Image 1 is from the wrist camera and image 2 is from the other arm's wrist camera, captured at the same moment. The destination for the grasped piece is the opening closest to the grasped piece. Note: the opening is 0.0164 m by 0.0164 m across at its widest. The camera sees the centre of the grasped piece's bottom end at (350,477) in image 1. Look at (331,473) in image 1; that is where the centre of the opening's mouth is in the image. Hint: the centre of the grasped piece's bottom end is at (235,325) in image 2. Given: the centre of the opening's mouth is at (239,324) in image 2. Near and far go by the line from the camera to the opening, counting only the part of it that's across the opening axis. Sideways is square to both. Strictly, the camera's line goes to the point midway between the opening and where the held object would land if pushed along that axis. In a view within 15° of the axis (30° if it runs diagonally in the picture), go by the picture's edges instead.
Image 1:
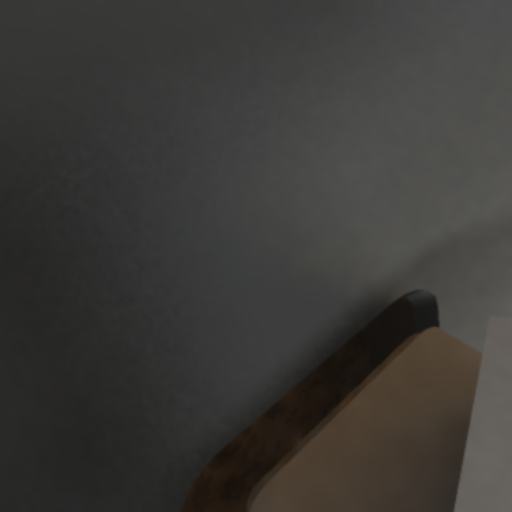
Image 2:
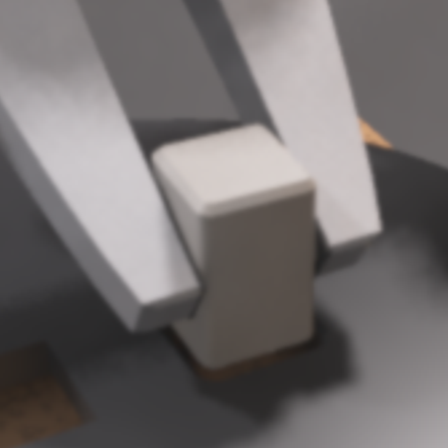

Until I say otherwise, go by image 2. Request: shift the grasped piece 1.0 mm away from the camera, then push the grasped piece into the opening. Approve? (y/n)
No. Swing the grasped piece's rear end 3 deg left, pivoting on its tip. Then make that move, and slide it straight in.
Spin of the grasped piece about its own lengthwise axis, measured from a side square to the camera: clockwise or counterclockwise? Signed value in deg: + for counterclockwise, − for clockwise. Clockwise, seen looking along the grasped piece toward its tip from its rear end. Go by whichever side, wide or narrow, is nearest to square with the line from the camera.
+25
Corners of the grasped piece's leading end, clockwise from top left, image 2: (166,310), (259,284), (306,340), (210,370)
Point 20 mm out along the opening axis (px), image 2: (229,185)
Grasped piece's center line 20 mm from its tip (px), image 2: (234,188)
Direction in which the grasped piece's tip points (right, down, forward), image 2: [-0.06, 0.76, 0.65]
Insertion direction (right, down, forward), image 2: [-0.02, 0.77, 0.64]
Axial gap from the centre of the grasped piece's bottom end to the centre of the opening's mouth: 0.6 mm
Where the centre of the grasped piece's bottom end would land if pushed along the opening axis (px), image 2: (236,329)
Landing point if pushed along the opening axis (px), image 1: (343,471)
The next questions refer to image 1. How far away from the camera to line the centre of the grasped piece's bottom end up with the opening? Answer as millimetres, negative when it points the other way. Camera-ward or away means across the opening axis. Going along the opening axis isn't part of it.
-1.0
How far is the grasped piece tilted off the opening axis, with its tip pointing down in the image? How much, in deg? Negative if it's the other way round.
+3
